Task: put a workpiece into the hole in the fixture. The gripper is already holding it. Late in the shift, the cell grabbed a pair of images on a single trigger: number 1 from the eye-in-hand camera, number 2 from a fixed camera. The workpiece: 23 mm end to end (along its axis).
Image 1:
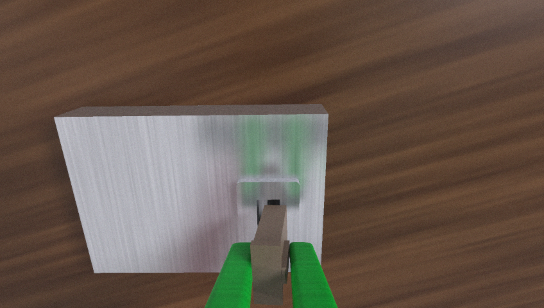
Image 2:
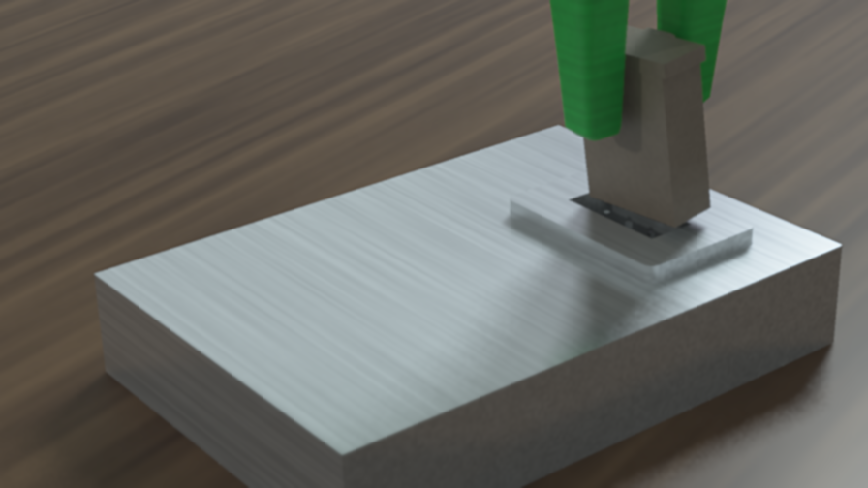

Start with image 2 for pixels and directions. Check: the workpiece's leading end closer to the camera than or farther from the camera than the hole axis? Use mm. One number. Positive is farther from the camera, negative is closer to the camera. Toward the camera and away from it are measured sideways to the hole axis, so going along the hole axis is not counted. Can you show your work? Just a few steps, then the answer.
Image 2: leading end at [649, 203], hole at [628, 211]
Image 1: leading end at [276, 227], hole at [268, 222]
Let g be the gap along the axis, d the offset away from image 2's camera, and s the offset to the right in image 2
s ≈ 2.6 mm
In image 2 it looks 1.1 mm out along the axis: 0.91 g + 0.41 d = 1.1
In image 1 it looks 1.4 mm out along the axis: 0.54 g - 0.63 d + 0.56 s = 1.4
Solving: g = 0.8 mm, d = 0.8 mm
Answer: 0.8

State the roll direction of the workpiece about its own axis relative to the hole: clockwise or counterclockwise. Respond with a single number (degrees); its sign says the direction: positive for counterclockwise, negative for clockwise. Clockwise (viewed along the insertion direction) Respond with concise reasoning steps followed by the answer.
Across its leading end, its midline runs from [631, 213] to [667, 194]
Matched to the hole, that would run from [630, 213] to [667, 194]
So it's rolled about 2° counterclockwise
Answer: 2

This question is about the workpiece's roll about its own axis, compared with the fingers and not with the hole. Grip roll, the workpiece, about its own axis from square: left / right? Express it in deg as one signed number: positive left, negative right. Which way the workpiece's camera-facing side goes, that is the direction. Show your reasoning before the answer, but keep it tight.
Across its leading end, its midline runs from [631, 213] to [667, 194]
Square in the fingers, that would run from [630, 213] to [667, 194]
So it's rolled about 2° right
Answer: -2

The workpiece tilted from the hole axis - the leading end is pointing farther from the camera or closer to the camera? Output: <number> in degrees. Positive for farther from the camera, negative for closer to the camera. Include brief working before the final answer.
If it were straight, the workpiece would be seen about 66° from end-on
It's seen about 64° from end-on
Its back end leans 66 - 64 = 2° closer to the camera, so its leading end points farther from the camera
Answer: 2

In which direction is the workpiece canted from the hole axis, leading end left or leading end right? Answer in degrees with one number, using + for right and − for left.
6

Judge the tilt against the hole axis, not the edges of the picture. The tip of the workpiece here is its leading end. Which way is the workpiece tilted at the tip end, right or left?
Right
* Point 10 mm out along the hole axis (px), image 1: [267, 241]
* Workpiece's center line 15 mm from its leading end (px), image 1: [270, 256]
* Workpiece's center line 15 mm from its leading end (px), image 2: [639, 98]
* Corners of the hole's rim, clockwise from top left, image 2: [568, 199], [607, 186], [691, 223], [651, 239]
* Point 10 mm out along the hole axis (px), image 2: [630, 140]
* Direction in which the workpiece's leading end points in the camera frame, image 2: [0.14, 0.88, 0.45]
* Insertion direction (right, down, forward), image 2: [0.02, 0.90, 0.43]
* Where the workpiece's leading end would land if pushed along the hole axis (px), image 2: [649, 209]
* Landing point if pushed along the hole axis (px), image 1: [276, 225]
